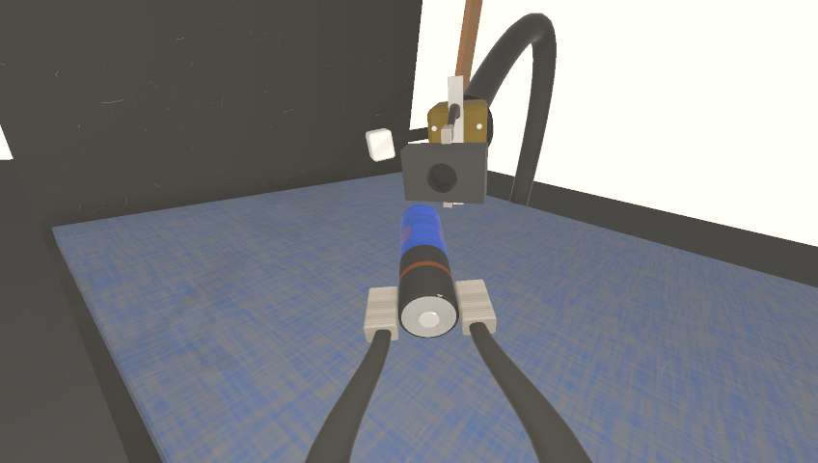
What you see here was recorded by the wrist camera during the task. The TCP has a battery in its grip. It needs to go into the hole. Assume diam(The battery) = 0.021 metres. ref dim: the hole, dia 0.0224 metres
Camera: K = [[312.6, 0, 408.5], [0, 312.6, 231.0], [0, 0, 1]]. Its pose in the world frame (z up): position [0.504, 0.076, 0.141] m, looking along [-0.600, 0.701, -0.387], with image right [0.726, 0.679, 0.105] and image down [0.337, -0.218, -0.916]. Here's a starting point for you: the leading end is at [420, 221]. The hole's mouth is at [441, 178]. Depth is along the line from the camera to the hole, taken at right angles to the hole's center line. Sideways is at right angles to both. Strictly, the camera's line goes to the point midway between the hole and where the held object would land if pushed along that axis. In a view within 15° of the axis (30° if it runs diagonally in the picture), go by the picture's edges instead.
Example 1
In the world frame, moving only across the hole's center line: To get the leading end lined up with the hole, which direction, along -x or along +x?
-x
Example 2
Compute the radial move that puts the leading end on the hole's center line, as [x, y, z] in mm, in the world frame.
[-3.2, -1.0, -2.7]
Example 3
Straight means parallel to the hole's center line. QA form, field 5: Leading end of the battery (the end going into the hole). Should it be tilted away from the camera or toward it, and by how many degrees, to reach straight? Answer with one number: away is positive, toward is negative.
-9.8°
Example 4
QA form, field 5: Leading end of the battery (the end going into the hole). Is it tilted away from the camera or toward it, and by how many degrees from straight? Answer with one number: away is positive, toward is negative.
9.8°
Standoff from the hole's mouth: 68.7 mm
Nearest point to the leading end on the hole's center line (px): [414, 224]
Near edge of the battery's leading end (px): [428, 205]
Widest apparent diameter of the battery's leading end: 39 px
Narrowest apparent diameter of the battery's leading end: 34 px
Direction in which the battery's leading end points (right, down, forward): [-0.01, -0.50, 0.87]
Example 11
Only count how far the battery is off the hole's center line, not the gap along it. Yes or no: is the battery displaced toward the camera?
Yes
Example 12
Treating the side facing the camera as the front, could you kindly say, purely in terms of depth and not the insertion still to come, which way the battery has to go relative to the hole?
Toward the back
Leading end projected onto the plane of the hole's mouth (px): [446, 175]
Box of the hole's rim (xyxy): [426, 163, 456, 192]
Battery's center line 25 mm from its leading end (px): [422, 246]
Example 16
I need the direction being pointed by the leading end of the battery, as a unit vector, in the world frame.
[-0.69, 0.71, 0.12]
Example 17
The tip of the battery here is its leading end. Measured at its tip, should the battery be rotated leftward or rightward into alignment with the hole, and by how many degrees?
Rightward, 15.5°
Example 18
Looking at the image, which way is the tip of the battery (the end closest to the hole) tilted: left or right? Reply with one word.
left
